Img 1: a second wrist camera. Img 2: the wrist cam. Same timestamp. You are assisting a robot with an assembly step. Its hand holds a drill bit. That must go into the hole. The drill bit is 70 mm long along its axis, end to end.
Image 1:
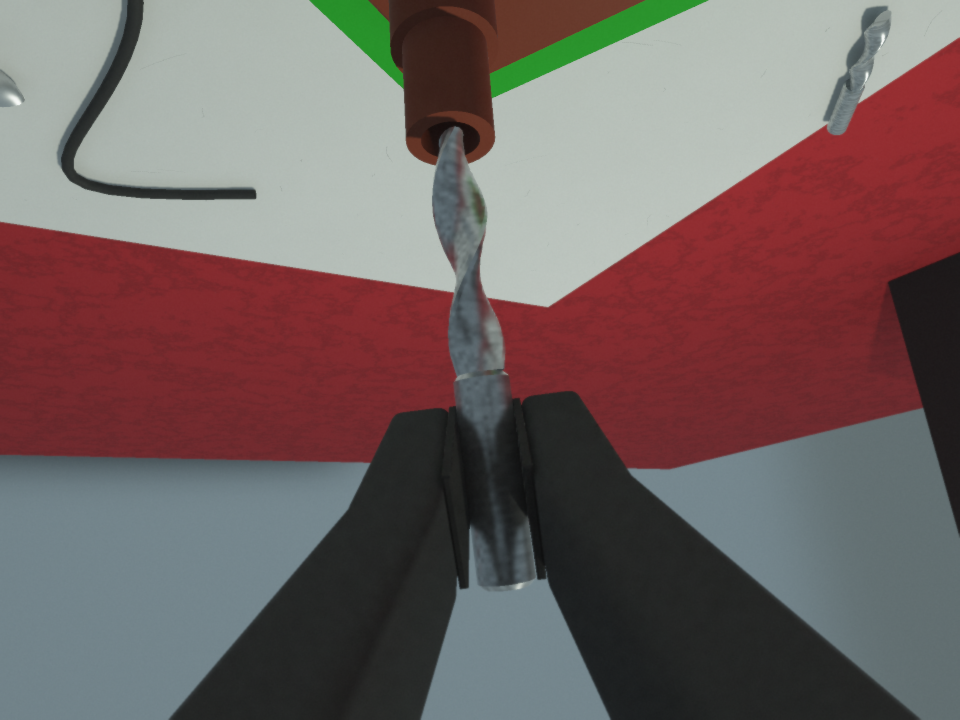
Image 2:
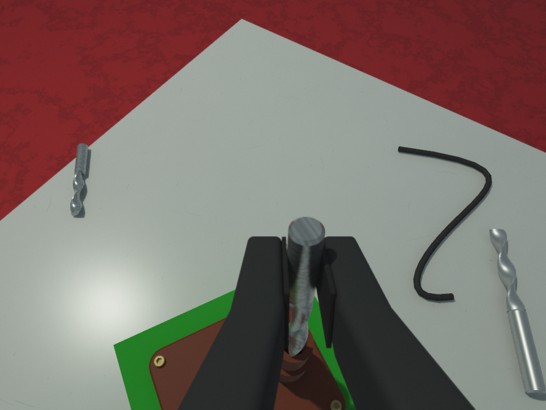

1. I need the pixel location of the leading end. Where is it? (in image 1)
[450, 139]

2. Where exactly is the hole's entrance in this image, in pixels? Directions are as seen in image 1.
[450, 140]

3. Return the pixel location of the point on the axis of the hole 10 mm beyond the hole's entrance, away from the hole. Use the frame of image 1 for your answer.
[454, 193]

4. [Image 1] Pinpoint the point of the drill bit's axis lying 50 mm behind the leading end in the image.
[489, 446]

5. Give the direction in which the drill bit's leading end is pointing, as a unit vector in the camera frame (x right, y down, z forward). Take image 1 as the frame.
[-0.12, -0.98, 0.15]

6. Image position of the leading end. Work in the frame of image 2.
[294, 344]

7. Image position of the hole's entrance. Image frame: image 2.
[294, 341]

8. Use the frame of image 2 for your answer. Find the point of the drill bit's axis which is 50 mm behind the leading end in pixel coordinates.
[301, 274]

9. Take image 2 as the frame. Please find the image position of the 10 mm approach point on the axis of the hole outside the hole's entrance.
[296, 335]

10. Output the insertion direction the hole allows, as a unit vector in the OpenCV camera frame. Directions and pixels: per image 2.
[-0.05, 0.53, 0.85]

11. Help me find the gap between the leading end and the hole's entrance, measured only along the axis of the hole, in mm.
0.8 mm

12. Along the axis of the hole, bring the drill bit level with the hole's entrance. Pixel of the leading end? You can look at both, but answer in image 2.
[293, 345]

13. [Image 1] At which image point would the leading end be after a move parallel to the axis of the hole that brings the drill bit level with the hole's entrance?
[450, 135]

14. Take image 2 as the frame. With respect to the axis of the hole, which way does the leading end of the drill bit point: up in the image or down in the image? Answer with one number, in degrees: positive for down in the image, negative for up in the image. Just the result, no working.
+10

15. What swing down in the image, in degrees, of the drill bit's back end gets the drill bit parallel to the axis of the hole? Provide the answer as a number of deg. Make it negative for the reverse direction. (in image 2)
+10

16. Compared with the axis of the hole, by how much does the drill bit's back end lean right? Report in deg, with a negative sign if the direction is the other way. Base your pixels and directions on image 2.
-3

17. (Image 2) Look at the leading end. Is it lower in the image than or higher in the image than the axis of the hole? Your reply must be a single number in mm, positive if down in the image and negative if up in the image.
+1.3

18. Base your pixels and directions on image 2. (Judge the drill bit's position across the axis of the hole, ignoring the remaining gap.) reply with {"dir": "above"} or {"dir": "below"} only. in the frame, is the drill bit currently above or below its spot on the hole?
{"dir": "below"}
